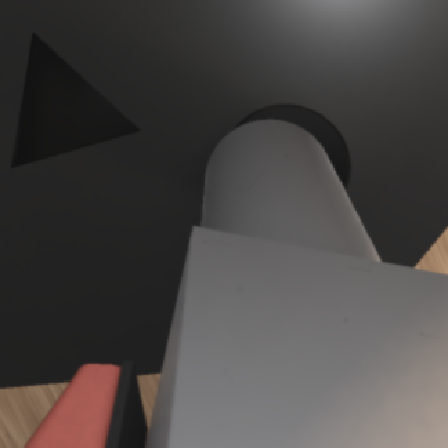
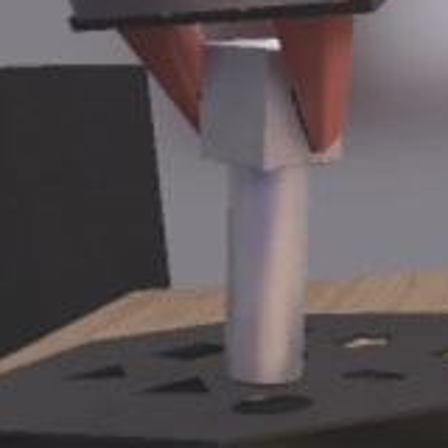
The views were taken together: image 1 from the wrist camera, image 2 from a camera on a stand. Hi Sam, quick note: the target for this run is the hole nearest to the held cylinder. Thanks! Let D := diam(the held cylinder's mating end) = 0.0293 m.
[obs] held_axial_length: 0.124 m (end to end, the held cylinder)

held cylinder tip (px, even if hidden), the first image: (268, 178)
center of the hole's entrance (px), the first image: (286, 166)
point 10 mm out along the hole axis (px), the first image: (282, 179)
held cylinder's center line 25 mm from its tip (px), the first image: (275, 217)
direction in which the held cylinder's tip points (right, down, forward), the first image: [-0.04, -0.17, 0.98]
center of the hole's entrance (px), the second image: (272, 404)
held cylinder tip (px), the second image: (262, 377)
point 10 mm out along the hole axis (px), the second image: (269, 378)
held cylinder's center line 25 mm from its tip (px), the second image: (264, 312)
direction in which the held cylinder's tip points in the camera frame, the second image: [0.00, 0.97, 0.24]
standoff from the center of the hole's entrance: 10.2 mm
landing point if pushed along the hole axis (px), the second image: (265, 403)
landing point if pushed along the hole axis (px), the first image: (272, 165)
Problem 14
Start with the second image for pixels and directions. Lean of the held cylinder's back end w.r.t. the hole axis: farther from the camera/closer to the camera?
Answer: closer
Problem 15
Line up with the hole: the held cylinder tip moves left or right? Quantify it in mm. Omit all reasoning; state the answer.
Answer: 2.6 mm right
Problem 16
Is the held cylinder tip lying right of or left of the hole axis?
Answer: left
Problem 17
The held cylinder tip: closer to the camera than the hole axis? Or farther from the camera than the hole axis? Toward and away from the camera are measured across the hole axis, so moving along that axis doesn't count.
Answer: farther
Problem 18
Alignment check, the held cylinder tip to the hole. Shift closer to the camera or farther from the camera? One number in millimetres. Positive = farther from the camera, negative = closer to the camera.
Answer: -2.2
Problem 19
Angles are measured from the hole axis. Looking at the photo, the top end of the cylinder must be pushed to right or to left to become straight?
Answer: left
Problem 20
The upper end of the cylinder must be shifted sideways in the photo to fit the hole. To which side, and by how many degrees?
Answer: Left, 7.3°
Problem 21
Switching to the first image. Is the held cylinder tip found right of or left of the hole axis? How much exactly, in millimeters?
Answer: 3.3 mm left
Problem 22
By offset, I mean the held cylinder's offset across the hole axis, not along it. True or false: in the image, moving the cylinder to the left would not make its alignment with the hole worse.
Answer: False
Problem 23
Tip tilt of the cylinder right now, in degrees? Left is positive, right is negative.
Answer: +8.9°
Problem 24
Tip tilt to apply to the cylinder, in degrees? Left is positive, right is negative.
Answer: -8.9°
